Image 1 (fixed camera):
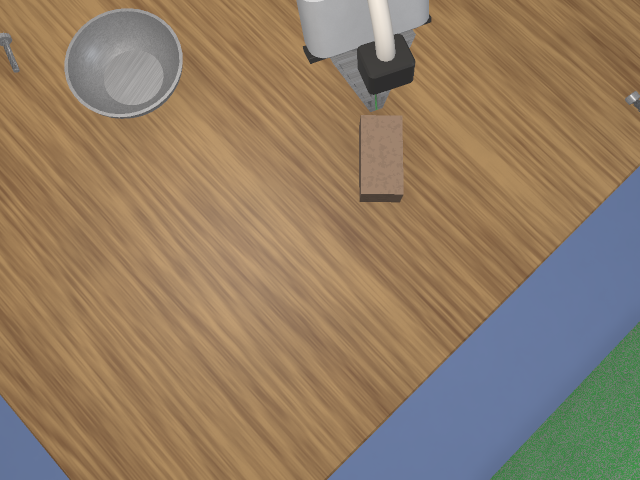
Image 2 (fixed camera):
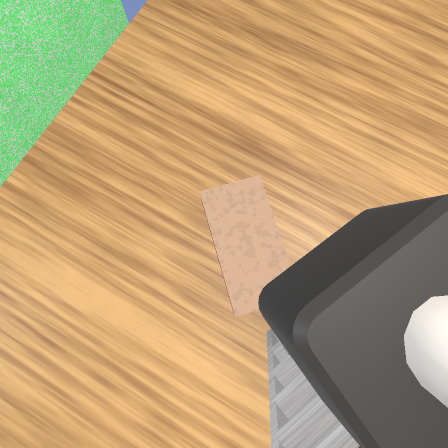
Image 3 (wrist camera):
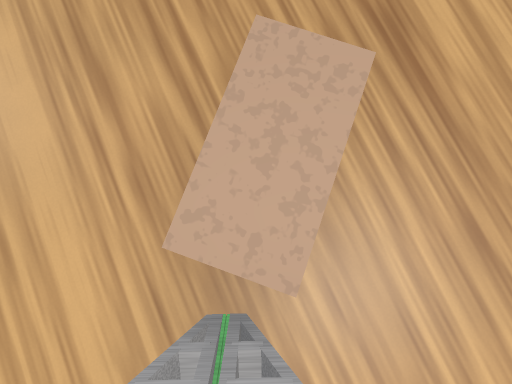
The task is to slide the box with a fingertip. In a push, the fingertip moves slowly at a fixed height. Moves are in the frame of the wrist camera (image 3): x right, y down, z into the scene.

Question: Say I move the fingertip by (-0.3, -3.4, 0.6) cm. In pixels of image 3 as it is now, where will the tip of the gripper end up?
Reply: (221, 222)

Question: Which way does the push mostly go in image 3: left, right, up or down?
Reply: up

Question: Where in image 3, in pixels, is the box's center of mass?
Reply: (272, 158)

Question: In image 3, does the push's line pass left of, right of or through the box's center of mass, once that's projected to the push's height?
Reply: Left of it

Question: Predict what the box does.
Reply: It slides, and turns clockwise by about 10° (seen from above).

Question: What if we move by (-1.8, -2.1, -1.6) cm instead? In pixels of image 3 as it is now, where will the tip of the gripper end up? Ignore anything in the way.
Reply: (156, 275)
